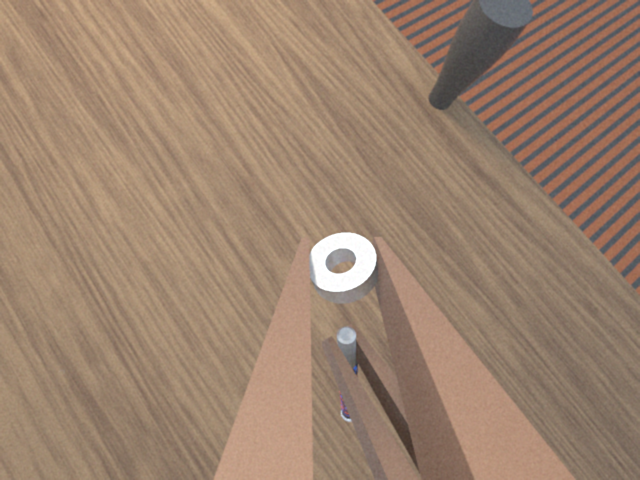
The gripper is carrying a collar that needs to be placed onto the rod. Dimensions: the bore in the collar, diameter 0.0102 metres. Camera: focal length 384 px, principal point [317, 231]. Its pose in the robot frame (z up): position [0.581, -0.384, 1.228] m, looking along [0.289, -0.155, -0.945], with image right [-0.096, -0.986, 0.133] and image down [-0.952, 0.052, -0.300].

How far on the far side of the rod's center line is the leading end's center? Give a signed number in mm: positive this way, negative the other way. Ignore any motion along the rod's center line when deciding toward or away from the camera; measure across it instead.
12.7

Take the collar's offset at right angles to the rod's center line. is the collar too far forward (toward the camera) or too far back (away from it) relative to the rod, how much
too far back, 12.7 mm

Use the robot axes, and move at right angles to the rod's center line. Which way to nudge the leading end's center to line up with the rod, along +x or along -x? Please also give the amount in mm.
-x, 11.5 mm

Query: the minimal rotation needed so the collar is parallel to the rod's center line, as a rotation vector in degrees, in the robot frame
[9, -1, -4]

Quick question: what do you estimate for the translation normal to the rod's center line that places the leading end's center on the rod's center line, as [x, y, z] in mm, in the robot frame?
[-11.5, 2.4, 4.9]

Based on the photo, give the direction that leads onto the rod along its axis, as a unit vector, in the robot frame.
[-0.42, -0.16, -0.90]

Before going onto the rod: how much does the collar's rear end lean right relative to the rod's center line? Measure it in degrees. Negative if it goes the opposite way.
-10

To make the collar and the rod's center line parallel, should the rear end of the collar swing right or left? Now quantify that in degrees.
Right, 10°

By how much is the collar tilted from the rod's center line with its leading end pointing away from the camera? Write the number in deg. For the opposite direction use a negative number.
1

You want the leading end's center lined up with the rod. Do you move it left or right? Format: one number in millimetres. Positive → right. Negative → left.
-0.4

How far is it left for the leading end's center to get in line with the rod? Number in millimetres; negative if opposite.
0.4

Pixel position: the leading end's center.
[345, 274]

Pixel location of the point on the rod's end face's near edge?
[346, 340]

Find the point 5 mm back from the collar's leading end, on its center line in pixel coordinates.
[342, 265]

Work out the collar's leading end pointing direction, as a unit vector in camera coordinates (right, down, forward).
[0.25, 0.63, 0.73]

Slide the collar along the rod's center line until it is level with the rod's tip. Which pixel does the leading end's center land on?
[346, 300]

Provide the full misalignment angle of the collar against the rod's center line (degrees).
10°
